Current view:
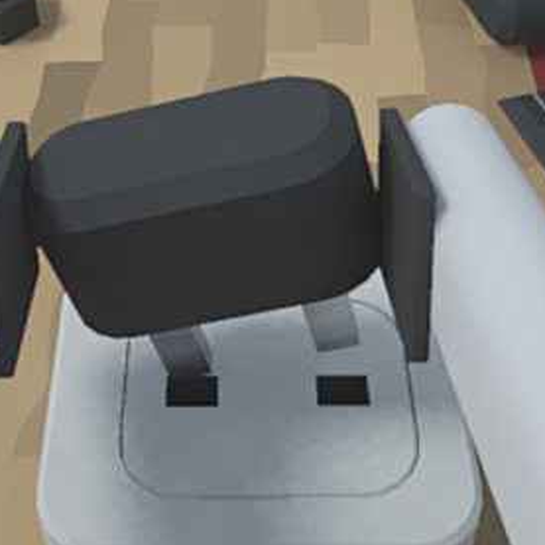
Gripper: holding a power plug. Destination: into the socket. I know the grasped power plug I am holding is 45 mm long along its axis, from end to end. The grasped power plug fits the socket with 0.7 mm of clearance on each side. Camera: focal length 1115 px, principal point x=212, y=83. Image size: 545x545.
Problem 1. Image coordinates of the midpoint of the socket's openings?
x=267, y=390
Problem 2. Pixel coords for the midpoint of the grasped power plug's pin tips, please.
x=264, y=353
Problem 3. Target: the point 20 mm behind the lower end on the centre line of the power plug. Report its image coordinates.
x=229, y=268
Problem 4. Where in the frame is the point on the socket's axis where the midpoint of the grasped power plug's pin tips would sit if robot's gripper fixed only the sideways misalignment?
x=267, y=376
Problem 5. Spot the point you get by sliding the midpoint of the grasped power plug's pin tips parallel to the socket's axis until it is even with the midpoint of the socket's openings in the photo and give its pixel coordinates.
x=264, y=367
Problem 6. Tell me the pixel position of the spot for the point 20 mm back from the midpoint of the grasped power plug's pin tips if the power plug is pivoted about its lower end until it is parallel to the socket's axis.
x=265, y=263
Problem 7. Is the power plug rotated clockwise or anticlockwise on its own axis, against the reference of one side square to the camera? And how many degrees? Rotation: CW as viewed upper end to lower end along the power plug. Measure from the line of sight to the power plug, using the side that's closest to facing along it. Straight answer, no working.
15° clockwise
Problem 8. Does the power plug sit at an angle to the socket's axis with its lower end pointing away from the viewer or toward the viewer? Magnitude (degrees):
1° away
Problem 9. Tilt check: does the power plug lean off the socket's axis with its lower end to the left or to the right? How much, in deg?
14° right
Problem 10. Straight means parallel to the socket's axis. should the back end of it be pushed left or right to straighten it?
right
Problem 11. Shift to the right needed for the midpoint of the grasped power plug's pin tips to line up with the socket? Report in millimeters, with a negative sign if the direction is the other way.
0
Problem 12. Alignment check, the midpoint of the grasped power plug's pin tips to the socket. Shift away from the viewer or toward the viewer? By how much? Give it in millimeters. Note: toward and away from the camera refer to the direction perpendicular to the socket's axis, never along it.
4 mm toward
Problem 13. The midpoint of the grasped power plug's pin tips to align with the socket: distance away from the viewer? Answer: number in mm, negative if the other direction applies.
-4
